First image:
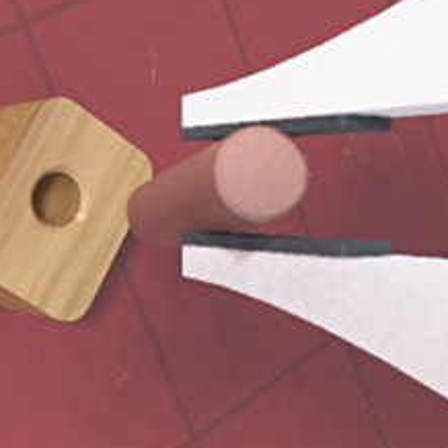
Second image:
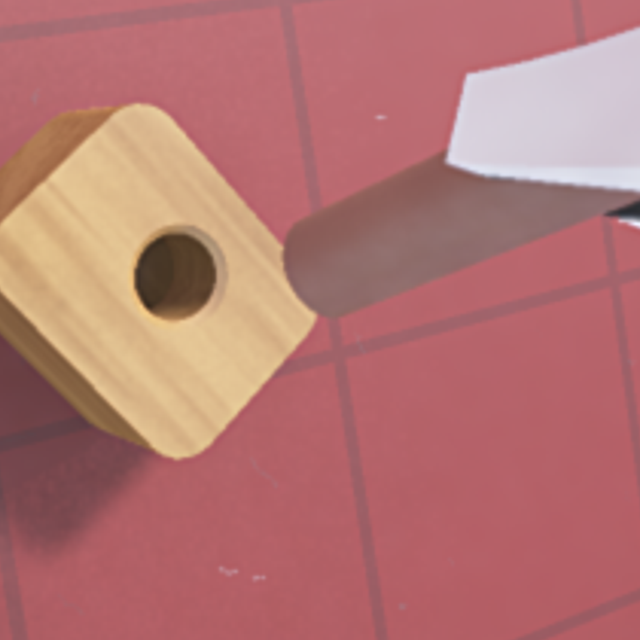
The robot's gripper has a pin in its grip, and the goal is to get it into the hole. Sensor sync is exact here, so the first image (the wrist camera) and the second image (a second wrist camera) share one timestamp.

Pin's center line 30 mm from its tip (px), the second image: (518, 181)
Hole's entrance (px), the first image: (59, 199)
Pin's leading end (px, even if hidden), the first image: (158, 212)
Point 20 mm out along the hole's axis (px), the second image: (244, 287)
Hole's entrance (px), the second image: (179, 277)
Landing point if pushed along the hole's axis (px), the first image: (46, 208)
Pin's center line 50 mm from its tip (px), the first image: (249, 178)

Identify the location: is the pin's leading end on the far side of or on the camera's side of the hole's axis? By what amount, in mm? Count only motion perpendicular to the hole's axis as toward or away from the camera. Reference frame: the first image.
Camera's side, 3 mm
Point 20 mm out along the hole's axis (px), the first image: (109, 200)
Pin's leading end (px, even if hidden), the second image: (321, 267)

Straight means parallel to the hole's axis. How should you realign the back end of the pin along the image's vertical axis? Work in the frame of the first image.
Tilt it down

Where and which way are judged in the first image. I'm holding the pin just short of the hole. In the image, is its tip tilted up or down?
Down

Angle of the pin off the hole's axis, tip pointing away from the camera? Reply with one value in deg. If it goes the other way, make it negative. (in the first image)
21

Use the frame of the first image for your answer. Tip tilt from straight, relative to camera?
21° away from the camera.

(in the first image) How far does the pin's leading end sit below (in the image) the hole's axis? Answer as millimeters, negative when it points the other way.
2

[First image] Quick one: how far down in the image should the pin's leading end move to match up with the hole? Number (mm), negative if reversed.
-2
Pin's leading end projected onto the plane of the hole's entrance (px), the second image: (172, 250)

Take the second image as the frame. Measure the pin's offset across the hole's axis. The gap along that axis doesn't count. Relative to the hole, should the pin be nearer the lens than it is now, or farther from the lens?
Farther

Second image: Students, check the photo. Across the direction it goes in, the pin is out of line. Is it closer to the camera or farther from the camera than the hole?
Closer
